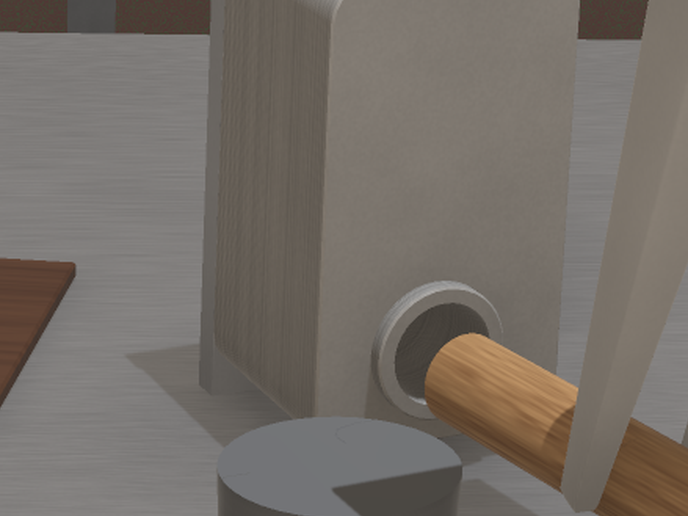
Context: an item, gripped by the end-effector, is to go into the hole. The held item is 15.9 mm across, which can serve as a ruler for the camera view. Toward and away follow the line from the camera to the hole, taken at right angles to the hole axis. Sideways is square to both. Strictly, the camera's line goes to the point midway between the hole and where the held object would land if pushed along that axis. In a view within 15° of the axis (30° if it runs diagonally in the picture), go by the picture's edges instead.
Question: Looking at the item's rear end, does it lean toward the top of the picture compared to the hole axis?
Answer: Yes

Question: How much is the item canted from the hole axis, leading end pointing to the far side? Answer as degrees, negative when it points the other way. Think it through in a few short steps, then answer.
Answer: If it were straight, the item would be seen about 36° from end-on
It's seen about 42° from end-on
Its rear end leans 42 - 36 = 6° to the far side, so its leading end points to the near side
Answer: -6

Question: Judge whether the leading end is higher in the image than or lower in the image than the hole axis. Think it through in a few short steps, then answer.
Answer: Leading end at (462, 378), hole at (442, 354)
Gap along the axis ≈ 8.0 mm
Pushed straight in, it lands at (441, 361)
Its miss has a component of 6.9 px toward the bottom of the picture
Scale that way ≈ 5.86 px/mm
Offset = 6.9 / 5.86 = 1.2 mm
Answer: Lower

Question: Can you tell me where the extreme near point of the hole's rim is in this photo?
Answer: (407, 327)

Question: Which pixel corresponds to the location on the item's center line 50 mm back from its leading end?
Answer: (649, 485)

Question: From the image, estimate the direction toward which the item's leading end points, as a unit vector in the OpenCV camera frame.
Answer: [-0.62, -0.21, 0.76]

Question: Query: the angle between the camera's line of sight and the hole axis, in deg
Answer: 35 degrees

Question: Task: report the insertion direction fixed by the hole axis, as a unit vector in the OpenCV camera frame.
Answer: [-0.51, -0.21, 0.83]
